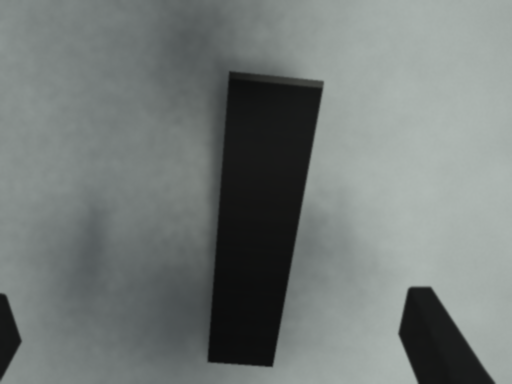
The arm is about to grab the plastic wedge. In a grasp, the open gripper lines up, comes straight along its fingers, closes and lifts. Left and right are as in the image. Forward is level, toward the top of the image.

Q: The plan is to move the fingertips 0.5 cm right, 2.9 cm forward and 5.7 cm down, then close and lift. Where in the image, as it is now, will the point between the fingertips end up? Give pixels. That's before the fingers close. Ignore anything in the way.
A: (234, 169)

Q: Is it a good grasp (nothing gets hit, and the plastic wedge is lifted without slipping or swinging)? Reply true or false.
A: true
